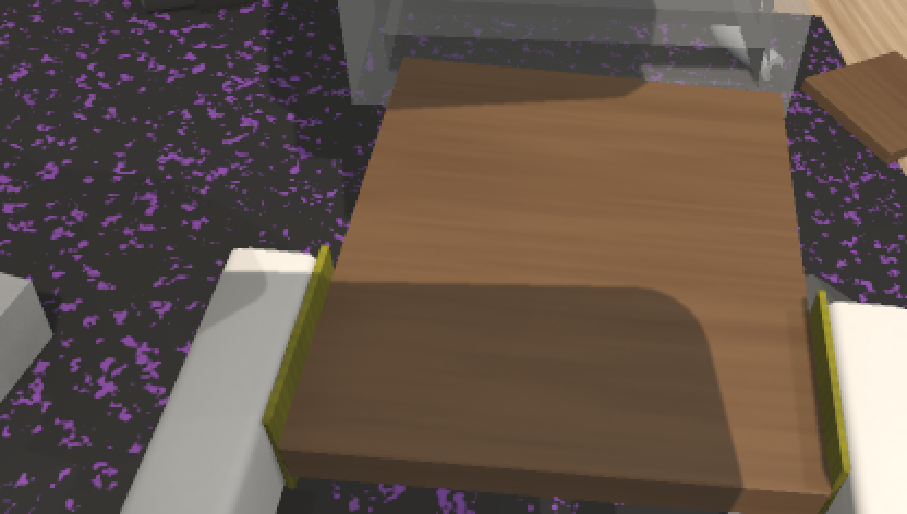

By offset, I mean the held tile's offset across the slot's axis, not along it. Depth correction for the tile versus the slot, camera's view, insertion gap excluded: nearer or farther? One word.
nearer

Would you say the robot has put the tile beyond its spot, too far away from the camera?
Yes

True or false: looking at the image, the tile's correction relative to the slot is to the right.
False

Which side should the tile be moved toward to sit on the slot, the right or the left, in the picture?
left

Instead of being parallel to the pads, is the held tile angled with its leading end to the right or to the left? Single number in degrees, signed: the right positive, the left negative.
0
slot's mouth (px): (576, 60)
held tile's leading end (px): (591, 90)
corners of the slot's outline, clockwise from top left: (382, 34), (765, 48), (757, 85), (387, 73)
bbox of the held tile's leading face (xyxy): [403, 55, 780, 123]
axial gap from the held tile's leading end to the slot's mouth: 2.9 mm
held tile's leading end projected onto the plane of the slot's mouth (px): (591, 77)
